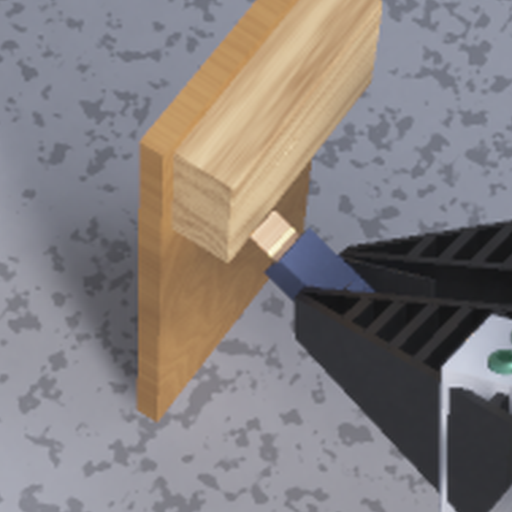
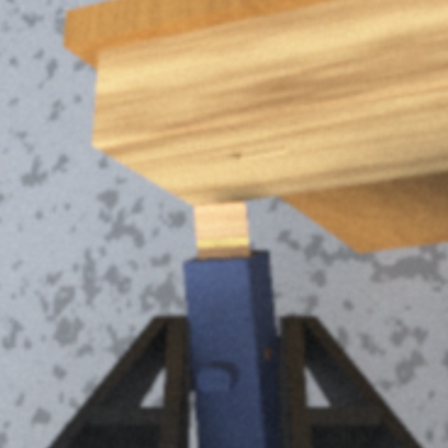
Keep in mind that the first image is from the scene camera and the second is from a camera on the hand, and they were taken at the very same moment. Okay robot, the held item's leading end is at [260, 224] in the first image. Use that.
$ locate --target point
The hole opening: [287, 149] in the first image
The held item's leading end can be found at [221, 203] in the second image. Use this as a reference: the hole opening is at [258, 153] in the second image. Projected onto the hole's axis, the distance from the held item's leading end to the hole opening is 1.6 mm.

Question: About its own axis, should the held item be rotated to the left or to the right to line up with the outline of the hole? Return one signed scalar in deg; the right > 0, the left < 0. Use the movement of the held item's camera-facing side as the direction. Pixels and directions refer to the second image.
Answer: -3

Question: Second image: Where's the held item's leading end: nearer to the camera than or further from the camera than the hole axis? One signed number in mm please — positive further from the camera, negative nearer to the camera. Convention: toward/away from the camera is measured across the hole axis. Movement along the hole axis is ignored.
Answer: 12.7

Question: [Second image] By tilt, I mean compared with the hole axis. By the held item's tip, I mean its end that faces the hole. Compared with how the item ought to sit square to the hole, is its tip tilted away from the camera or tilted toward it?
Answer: Toward it

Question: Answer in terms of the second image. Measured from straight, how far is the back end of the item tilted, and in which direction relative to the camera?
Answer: 21°, away from the camera

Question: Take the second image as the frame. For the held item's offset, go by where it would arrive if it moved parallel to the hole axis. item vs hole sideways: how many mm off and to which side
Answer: 4.1 mm, left

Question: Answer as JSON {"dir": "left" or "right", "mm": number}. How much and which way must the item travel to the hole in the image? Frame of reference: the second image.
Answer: {"dir": "right", "mm": 4.1}

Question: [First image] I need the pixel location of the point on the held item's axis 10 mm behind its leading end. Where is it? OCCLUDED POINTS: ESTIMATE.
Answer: [304, 267]

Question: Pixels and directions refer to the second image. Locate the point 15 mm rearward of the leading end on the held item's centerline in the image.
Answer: [234, 338]

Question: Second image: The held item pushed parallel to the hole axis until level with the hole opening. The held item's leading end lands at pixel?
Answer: [222, 190]

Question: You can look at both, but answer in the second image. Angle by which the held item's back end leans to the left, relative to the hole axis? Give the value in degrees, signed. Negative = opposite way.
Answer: -5

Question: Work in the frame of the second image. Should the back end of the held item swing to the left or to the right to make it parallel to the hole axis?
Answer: Left

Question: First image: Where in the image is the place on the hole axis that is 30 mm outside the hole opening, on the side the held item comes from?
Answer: [444, 244]

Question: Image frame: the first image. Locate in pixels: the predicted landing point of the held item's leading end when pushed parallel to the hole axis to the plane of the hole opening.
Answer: [252, 219]

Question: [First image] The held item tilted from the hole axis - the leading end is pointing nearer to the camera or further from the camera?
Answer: Nearer

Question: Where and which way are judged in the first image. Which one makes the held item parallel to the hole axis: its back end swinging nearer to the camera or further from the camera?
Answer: Nearer

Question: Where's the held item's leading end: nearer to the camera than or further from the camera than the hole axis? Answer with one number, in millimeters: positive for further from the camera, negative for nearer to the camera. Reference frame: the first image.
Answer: 4.5

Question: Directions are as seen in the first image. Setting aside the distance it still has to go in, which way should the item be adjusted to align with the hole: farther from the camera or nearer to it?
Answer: Nearer

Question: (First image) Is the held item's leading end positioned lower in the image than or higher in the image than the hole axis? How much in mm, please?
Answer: 12.6 mm lower

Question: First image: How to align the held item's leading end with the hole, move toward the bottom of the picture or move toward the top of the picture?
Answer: Up
